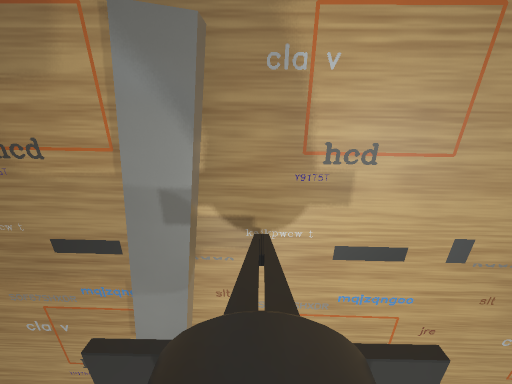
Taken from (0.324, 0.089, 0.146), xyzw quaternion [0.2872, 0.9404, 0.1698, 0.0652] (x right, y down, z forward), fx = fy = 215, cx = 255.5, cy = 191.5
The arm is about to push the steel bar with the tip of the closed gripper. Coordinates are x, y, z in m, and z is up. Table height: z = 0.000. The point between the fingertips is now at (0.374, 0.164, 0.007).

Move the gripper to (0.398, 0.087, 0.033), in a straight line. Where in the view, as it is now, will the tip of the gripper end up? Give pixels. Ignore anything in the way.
(151, 185)

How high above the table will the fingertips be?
0.033 m

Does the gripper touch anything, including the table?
No

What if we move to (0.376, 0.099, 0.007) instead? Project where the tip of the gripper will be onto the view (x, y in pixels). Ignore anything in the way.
(204, 170)

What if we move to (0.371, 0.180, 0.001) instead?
(276, 246)

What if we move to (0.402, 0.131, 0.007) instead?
(205, 223)
